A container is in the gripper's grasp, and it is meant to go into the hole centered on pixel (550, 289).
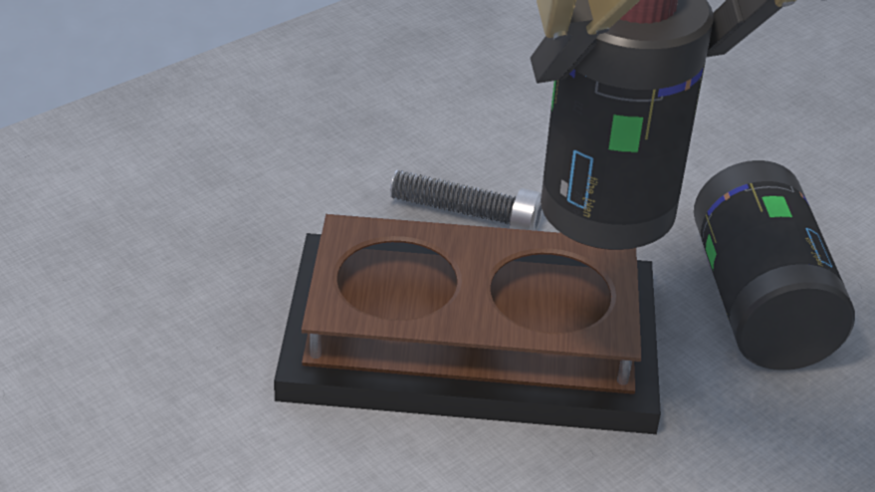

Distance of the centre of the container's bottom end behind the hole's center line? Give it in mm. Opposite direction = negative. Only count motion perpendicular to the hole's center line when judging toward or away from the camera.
-38

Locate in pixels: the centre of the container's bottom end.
(607,210)

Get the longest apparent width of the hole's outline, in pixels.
122

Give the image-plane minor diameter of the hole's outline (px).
79

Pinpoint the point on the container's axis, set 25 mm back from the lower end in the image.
(615,160)

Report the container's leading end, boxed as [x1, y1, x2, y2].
[545, 172, 670, 250]

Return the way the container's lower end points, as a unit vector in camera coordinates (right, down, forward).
[-0.03, 0.76, 0.65]

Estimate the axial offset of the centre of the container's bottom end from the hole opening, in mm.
80

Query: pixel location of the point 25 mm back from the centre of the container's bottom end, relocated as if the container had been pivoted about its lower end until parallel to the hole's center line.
(615,160)

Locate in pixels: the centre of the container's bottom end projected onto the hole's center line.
(568,149)

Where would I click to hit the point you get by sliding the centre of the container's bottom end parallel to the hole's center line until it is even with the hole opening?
(586,351)
